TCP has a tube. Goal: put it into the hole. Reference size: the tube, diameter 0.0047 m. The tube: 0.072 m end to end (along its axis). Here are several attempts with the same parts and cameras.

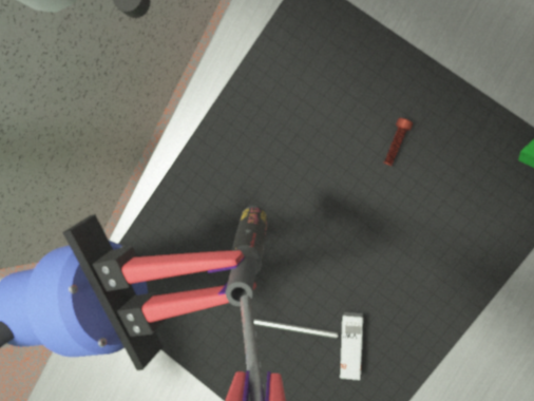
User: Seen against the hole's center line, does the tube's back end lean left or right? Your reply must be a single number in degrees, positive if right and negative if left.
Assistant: 8
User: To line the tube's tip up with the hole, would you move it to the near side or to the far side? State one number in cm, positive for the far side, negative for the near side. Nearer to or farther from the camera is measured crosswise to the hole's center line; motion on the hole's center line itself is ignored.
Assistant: 0.2
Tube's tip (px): (245, 299)
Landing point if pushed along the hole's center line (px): (247, 291)

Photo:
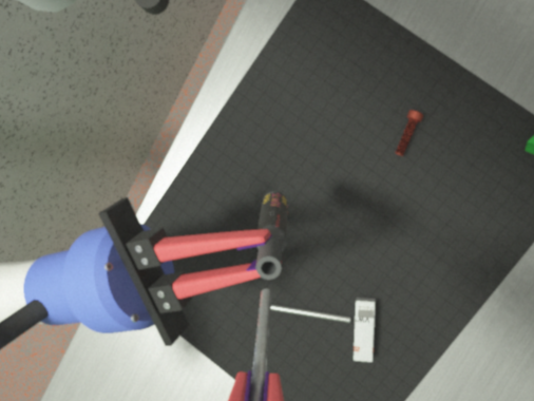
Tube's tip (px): (266, 293)
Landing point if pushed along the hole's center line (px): (268, 268)
